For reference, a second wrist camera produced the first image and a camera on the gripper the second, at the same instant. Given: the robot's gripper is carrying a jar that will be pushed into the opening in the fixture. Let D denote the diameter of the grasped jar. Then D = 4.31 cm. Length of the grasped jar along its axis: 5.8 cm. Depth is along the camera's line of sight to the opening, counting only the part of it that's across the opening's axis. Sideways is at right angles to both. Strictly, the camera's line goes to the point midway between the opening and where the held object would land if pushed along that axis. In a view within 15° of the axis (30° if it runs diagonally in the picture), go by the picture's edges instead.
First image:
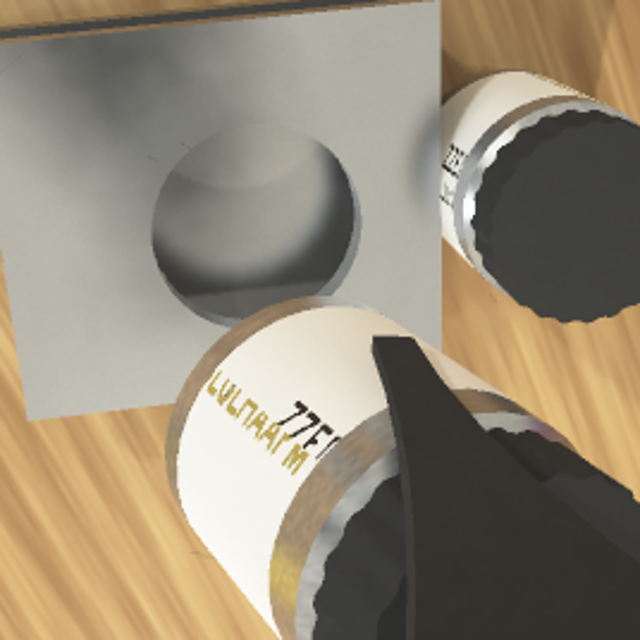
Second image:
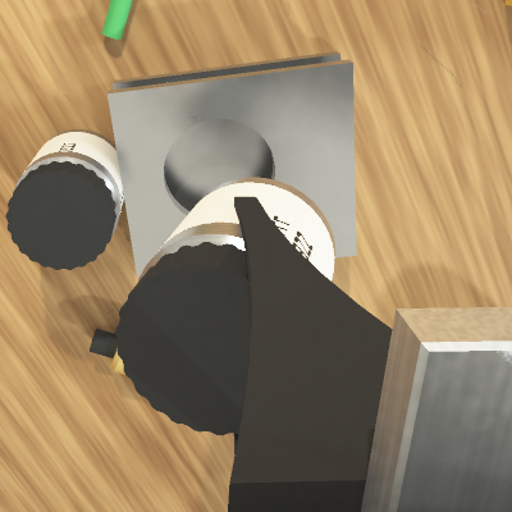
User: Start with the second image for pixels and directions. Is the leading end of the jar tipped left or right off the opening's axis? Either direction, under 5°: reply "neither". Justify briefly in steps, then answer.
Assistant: Leading end at [258, 247]
50 mm back along its center line: [215, 335]
If it were straight, that would be at [282, 343]
The difference has a component of 64.3 px left
At about 4.61 px/mm, that's 64.3 / 4.61 = 13.9 mm
Its rear end leans asin(13.9 / 50) = 16° that way, so its leading end points right
So: Right
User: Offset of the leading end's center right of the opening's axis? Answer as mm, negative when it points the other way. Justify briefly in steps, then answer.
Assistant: Leading end at [258, 247], opening at [219, 173]
Gap along the axis ≈ 85.9 mm
Pushed straight in, it lands at [236, 158]
Its miss has a component of 20.1 px right
Scale that way ≈ 2.47 px/mm
Offset = 20.1 / 2.47 = 8.1 mm
So: 8.1
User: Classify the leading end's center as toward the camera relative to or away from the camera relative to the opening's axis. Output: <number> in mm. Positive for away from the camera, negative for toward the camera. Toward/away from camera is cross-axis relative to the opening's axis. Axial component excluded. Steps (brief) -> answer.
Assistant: The second image: leading end at [258, 247], opening at [219, 173]
The first image: leading end at [291, 425], opening at [257, 230]
Let g be the gap along the axis, d the offset away from the second image's camera, and s the offset to the right in the second image
s ≈ 8.2 mm
In the second image it looks 22.6 mm out along the axis: 0.32 g + 0.95 d - 0.04 s = 22.6
In the first image it looks 28.5 mm out along the axis: 0.31 g - 0.91 d - 0.28 s = 28.5
Solving: g = 85.6 mm, d = -4.7 mm
So: -4.7
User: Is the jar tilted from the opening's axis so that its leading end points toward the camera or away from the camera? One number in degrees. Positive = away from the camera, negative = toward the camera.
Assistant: 5
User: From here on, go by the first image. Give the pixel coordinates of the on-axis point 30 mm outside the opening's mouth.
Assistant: [280, 273]
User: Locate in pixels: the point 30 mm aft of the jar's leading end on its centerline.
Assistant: [393, 518]
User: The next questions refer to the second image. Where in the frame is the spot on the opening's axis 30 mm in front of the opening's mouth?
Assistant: [223, 199]
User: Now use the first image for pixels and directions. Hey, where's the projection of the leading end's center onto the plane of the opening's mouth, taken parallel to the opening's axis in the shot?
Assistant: [223, 258]
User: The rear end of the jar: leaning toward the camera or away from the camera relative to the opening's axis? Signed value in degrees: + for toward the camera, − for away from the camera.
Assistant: -8
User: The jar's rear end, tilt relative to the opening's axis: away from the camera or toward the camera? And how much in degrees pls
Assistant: Away, 8°
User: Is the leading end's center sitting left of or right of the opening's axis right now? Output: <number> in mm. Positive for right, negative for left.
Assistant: -9.0
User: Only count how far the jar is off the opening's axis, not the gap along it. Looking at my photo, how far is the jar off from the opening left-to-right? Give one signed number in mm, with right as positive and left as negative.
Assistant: -9.0 mm
